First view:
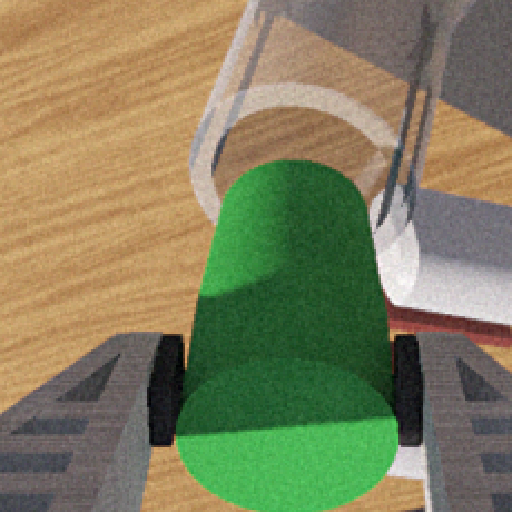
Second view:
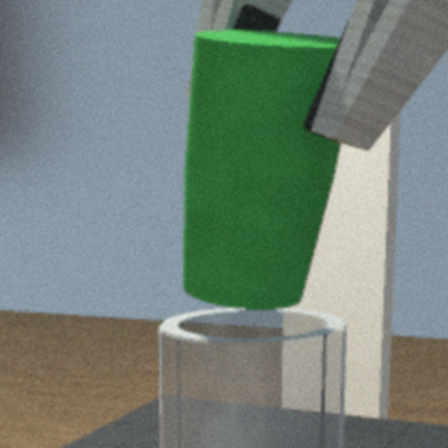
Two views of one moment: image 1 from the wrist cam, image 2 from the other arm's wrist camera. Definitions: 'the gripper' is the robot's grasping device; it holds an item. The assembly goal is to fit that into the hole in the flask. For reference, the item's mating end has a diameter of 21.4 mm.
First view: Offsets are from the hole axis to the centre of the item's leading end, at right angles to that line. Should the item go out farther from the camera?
No
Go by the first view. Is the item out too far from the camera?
Yes
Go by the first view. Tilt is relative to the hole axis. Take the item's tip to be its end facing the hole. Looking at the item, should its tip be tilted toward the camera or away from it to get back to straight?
toward
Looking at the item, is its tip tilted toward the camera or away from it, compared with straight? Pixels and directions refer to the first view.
away
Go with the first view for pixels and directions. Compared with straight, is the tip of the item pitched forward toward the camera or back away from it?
The tip is pitched back away from the camera.
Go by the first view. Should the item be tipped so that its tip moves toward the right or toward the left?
Its tip should move toward the right.
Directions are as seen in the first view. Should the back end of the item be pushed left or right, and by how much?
Left, 9°
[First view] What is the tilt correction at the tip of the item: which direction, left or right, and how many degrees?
Right, 9°
